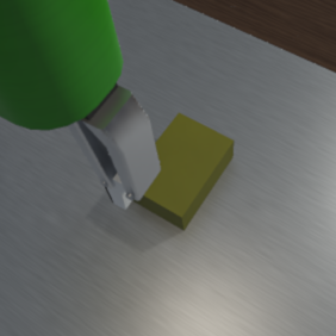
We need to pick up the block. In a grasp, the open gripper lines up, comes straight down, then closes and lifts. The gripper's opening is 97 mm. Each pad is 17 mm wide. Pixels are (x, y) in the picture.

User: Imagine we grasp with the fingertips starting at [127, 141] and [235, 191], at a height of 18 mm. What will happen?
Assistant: It's held firmly, and lifts cleanly.
